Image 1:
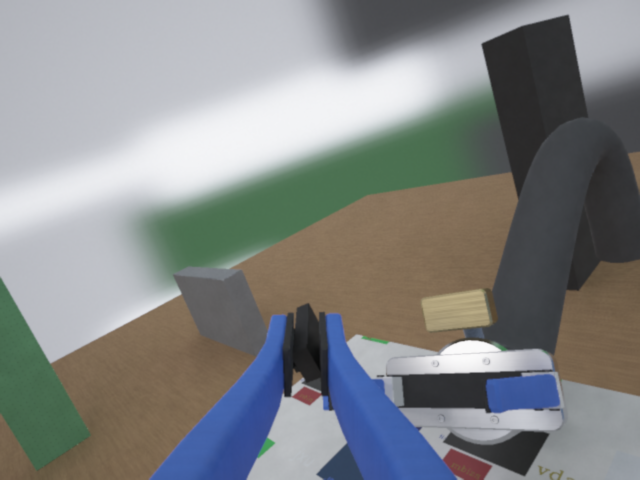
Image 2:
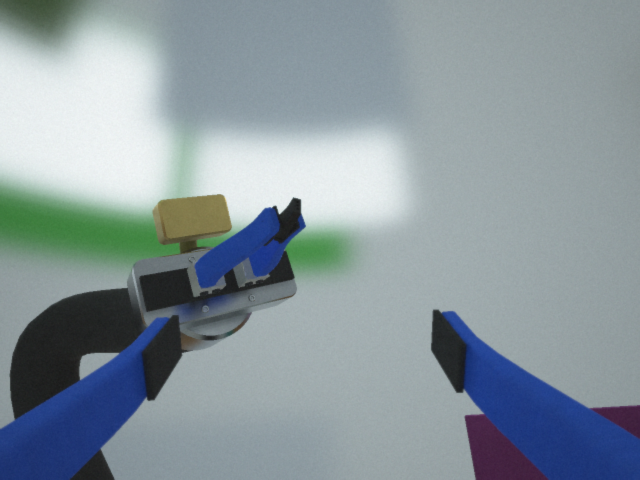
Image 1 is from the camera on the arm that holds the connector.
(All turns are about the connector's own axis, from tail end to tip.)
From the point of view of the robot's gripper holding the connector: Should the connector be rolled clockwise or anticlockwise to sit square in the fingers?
clockwise
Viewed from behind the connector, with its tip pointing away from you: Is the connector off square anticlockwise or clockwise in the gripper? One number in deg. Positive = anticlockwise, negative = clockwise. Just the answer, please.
23.9
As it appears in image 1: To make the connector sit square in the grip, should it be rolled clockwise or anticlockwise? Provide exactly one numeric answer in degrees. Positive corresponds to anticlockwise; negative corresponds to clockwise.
-23.9
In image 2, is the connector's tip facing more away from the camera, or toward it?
toward
